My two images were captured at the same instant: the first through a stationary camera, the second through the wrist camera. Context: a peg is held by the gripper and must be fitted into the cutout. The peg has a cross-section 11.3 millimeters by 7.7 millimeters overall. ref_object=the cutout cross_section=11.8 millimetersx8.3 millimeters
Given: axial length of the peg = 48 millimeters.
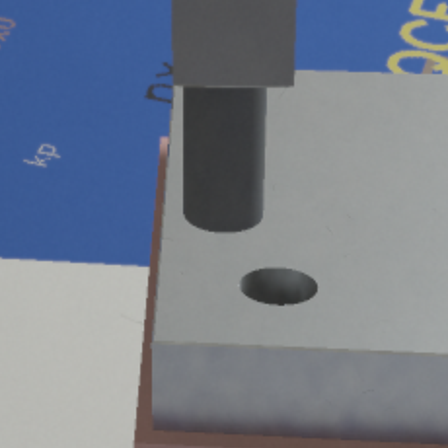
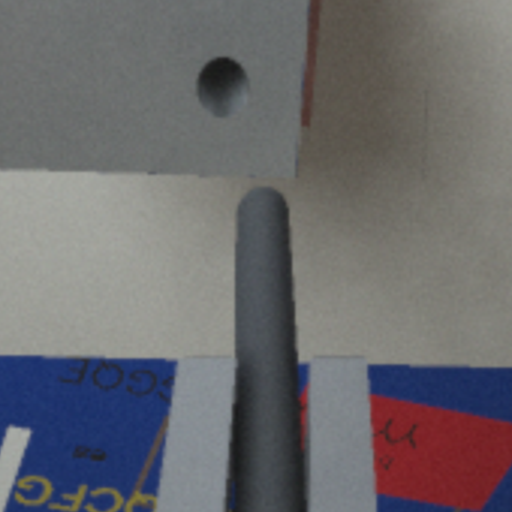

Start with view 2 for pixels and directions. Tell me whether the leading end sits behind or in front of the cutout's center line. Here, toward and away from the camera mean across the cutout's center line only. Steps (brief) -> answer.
View 2: leading end at (262,216), cutout at (222,88)
View 1: leading end at (223,213), cutout at (278,286)
Let g be the gap along the axis, d the offset away from view 2's camera, and s the offset to the right in view 2
s ≈ 7.8 mm
In view 2 it looks 17.9 mm out along the axis: 0.58 g + 0.82 d - 0.04 s = 17.9
In view 1 it looks 9.7 mm out along the axis: 0.74 g + 0.01 d - 0.68 s = 9.7
Solving: g = 20.2 mm, d = 7.9 mm
Answer: behind
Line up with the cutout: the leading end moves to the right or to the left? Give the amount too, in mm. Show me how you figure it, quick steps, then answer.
Leading end at (262,216), cutout at (222,88)
Gap along the axis ≈ 20.2 mm
Pushed straight in, it lands at (267,131)
Its miss has a component of 48.0 px to the right
Scale that way ≈ 6.18 px/mm
Offset = 48.0 / 6.18 = 7.8 mm
Answer: left, 7.8 mm
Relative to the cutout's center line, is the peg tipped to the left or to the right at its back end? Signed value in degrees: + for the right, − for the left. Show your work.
Leading end at (262,216)
30 mm back along its center line: (267,394)
If it were straight, that would be at (253,395)
The difference has a component of 13.8 px to the right
At about 8.51 px/mm, that's 13.8 / 8.51 = 1.6 mm
Its back end leans asin(1.6 / 30) = 3° that way, so its leading end points to the left
Answer: 3
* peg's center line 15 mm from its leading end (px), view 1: (224,133)
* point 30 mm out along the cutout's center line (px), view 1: (283,128)
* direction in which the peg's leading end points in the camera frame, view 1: [0.04, 0.82, 0.58]
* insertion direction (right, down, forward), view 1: [0.04, 0.85, 0.53]
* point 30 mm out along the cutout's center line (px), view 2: (205,219)
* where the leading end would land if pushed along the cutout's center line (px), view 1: (222,318)
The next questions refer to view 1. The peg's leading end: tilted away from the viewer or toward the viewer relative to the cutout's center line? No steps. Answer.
away
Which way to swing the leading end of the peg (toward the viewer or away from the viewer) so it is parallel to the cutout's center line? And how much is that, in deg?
toward, 3 degrees
